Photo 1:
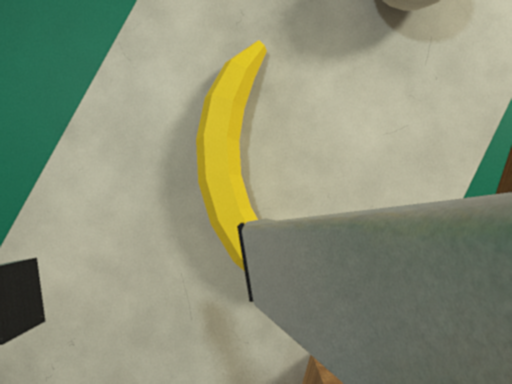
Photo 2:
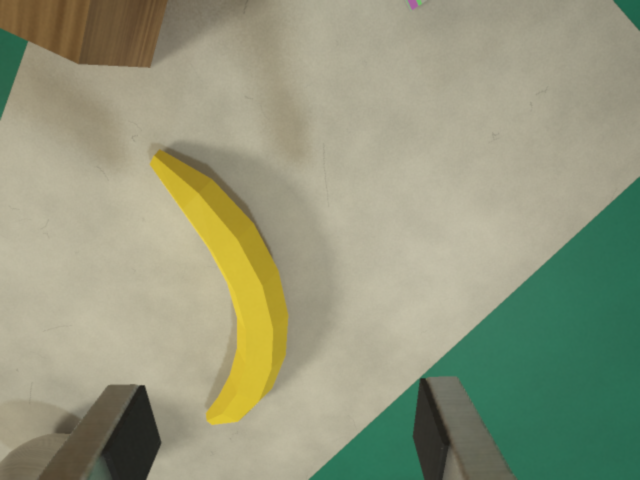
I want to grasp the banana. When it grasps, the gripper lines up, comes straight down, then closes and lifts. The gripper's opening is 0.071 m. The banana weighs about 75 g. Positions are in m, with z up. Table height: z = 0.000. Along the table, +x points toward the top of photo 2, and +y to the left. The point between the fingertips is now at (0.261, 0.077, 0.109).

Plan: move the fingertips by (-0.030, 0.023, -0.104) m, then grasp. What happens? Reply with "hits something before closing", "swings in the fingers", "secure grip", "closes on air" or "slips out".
secure grip

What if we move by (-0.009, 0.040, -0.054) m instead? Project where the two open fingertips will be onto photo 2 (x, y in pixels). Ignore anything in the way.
(113, 320) and (284, 316)

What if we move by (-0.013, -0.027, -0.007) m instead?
(261, 425) and (494, 419)

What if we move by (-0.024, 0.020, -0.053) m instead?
(166, 349) and (331, 345)
